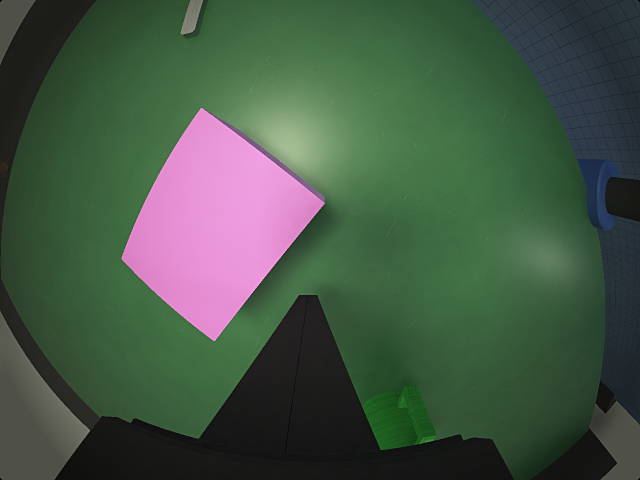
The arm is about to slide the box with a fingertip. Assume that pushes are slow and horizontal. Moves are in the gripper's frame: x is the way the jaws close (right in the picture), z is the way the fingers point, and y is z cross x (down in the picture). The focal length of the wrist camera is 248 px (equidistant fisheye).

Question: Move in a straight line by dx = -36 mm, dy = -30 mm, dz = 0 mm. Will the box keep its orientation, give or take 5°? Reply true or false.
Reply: true

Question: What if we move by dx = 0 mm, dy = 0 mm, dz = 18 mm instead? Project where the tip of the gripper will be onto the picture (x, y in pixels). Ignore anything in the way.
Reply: [309, 286]

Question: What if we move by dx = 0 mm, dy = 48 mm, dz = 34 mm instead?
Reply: [312, 331]

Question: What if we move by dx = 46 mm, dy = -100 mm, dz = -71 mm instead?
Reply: [442, 84]

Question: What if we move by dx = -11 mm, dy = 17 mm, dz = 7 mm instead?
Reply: [293, 315]

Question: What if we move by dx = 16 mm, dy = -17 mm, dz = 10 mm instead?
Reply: [333, 266]

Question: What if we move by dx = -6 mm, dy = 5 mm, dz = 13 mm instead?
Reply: [301, 296]

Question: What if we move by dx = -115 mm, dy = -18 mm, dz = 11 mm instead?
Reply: [157, 263]
